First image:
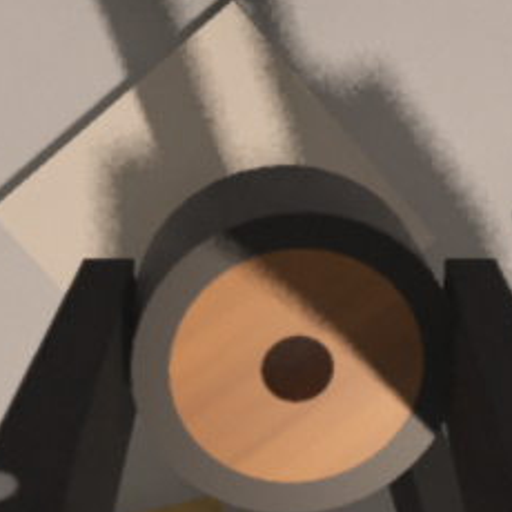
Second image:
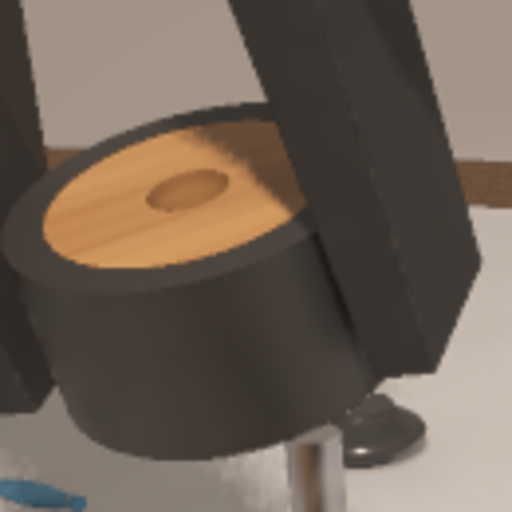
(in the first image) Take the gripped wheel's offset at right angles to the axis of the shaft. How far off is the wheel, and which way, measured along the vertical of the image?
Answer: 5.3 mm toward the bottom

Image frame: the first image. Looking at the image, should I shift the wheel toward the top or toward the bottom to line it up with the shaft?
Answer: Shift it toward the top of the image.

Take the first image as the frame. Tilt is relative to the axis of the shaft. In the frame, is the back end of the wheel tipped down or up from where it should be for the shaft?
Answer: down

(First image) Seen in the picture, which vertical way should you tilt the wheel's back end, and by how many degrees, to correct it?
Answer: Up, 16°

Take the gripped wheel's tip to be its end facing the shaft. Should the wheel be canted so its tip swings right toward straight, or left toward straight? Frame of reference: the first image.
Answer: Left

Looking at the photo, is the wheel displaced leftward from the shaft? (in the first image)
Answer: Yes
